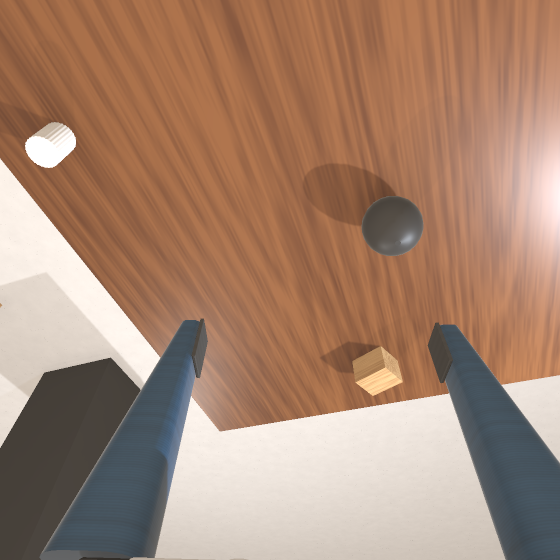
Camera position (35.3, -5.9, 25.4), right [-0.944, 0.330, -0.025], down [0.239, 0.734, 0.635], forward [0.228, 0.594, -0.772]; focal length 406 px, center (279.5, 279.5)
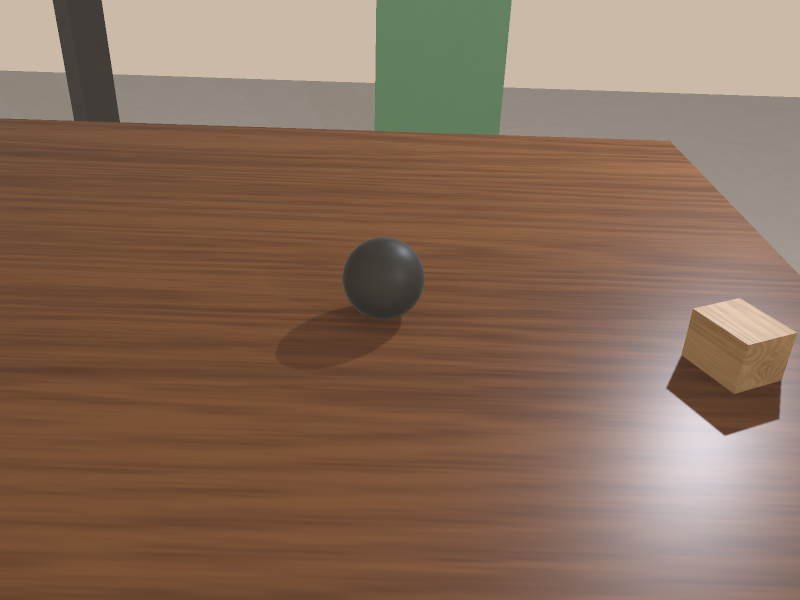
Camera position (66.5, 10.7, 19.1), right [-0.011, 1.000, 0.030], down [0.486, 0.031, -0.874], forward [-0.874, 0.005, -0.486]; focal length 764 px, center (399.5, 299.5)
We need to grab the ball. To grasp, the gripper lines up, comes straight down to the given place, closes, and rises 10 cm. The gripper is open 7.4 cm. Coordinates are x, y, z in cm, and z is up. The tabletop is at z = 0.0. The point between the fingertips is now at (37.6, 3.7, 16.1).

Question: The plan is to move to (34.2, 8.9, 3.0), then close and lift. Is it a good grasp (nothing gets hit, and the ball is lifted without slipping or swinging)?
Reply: No

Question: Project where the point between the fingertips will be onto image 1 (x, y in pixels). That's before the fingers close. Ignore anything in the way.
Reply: (381, 222)

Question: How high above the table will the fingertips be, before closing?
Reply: 3.0 cm

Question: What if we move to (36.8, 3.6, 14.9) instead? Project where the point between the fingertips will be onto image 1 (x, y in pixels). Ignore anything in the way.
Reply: (337, 297)

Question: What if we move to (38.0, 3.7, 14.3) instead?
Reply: (305, 296)

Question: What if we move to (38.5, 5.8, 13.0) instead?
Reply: (306, 314)

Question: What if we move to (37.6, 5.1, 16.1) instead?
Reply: (329, 358)
